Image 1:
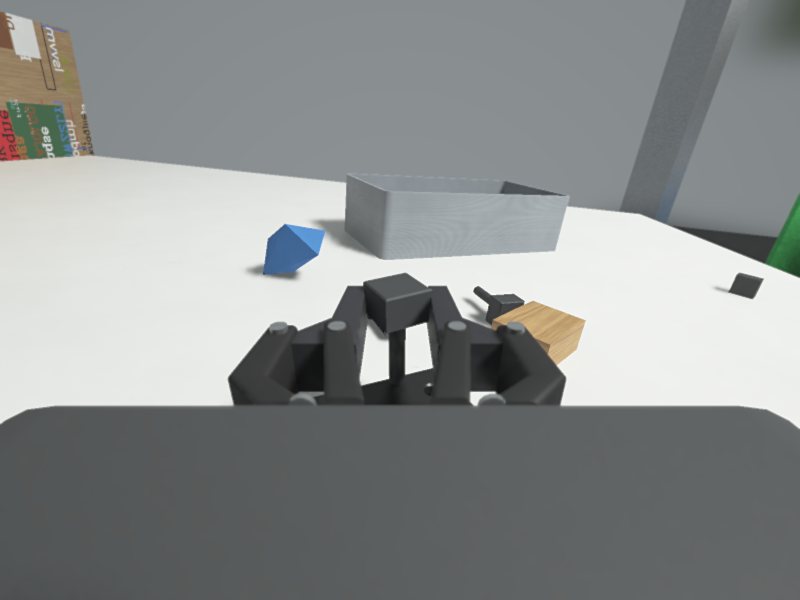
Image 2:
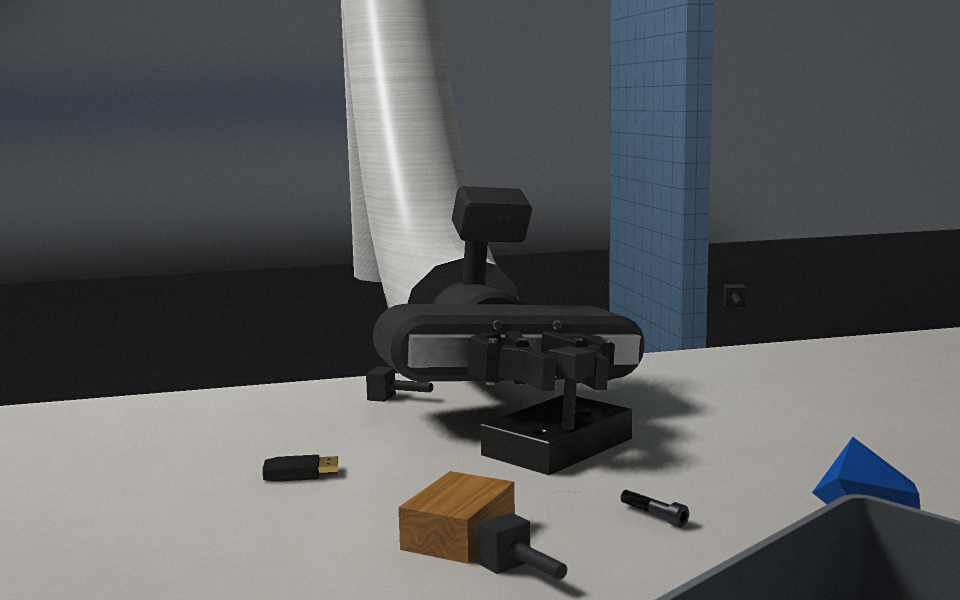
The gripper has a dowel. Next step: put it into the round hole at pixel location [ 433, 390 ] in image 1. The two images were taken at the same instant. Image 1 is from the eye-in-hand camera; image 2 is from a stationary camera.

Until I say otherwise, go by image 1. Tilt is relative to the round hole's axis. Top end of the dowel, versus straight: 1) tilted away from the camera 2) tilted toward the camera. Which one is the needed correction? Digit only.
1
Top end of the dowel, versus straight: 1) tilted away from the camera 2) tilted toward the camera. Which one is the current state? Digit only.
2
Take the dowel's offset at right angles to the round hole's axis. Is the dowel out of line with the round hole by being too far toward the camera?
No
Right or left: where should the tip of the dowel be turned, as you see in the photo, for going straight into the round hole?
left
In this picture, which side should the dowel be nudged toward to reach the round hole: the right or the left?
It should be nudged toward the right.
